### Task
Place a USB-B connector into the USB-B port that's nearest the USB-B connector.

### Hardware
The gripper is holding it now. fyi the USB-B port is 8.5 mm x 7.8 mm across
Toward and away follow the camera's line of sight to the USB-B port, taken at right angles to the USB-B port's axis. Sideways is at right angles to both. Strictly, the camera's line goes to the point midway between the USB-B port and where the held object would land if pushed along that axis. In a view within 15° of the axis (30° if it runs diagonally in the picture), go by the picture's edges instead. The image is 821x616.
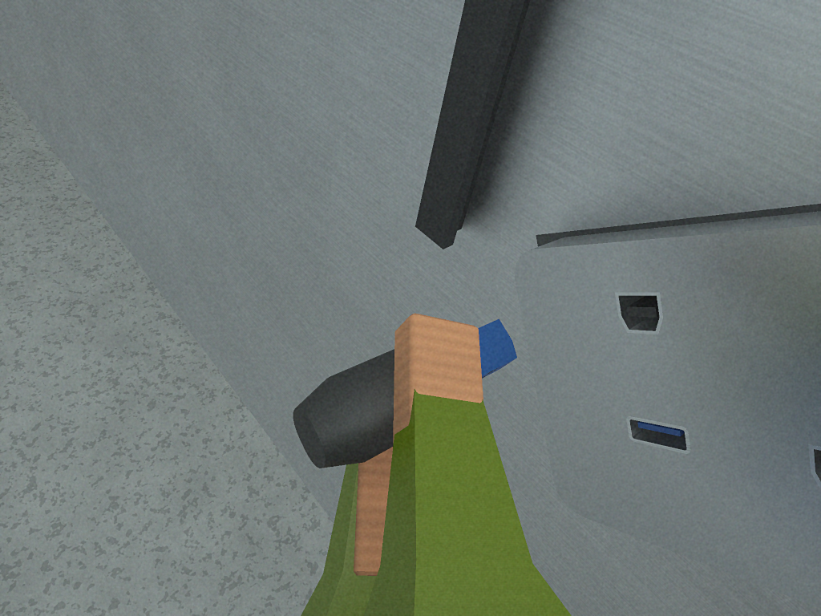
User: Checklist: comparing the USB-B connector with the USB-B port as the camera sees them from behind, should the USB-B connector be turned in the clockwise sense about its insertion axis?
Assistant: Yes

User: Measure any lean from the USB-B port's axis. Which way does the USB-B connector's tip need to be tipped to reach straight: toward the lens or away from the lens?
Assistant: Away from the lens, by 3°.

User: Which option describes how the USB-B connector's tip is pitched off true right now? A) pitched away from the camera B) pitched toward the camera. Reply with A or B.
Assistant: B

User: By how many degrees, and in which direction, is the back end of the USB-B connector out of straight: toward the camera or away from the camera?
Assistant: 3°, away from the camera

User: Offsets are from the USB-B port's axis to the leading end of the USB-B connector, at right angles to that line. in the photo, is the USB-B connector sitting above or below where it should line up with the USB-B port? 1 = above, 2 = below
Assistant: 1

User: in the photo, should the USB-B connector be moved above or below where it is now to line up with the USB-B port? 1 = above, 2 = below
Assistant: 2

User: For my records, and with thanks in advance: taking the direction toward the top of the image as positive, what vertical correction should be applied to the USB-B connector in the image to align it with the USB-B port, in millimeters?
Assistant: -8 mm

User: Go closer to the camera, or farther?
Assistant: Closer.

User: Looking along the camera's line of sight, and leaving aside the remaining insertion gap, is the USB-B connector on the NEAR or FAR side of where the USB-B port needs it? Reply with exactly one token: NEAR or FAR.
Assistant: FAR
